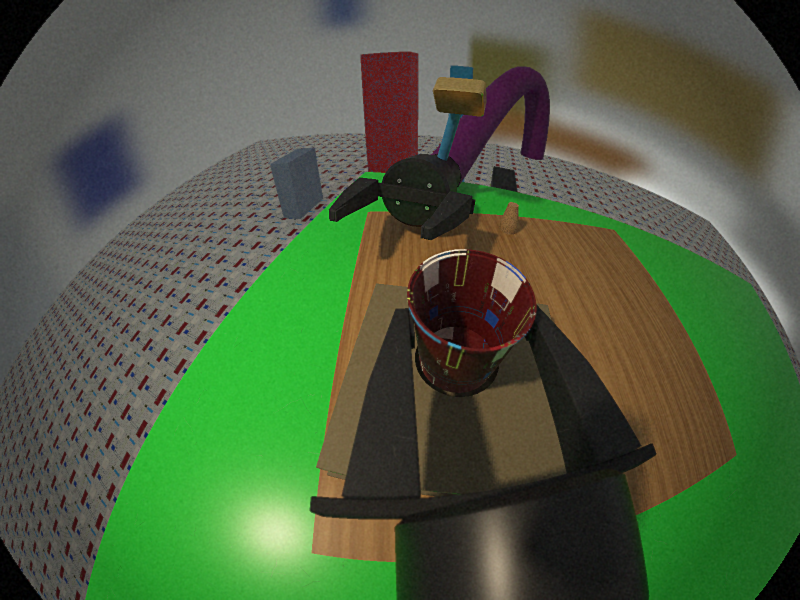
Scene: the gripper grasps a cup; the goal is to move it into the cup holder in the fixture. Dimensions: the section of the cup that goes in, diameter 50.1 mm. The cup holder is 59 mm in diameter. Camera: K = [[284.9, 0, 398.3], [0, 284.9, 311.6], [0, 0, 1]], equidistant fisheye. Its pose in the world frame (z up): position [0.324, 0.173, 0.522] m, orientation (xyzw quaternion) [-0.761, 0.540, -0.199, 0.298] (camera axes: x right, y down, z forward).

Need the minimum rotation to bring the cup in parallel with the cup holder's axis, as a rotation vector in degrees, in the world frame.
[0, 5, 0]
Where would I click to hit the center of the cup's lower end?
[457, 357]
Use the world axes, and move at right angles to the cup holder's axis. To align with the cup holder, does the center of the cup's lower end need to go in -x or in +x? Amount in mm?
+x, 3.0 mm
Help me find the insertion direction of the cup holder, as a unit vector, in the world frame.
[0.00, 0.00, -1.00]
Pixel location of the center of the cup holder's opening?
[457, 358]
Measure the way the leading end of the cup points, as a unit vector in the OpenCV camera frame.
[0.05, 0.60, 0.80]
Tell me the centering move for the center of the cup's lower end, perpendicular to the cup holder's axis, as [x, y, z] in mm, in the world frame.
[3.0, -0.5, 0.0]
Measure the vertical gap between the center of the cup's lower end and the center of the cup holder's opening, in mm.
4.7 mm
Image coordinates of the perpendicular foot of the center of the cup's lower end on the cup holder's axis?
[458, 354]
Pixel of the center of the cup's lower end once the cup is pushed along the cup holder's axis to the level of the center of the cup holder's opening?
[456, 361]
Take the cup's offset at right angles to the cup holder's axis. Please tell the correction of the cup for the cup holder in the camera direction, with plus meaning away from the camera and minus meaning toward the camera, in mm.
+3.0 mm
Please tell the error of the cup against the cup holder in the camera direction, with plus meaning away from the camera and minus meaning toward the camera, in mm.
-3.0 mm
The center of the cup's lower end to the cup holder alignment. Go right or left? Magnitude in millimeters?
right, 0.5 mm
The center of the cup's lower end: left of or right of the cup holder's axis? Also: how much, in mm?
left, 0.5 mm
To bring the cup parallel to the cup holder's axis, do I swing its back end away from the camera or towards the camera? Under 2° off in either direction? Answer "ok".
away
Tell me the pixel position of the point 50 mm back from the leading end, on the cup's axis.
[468, 312]
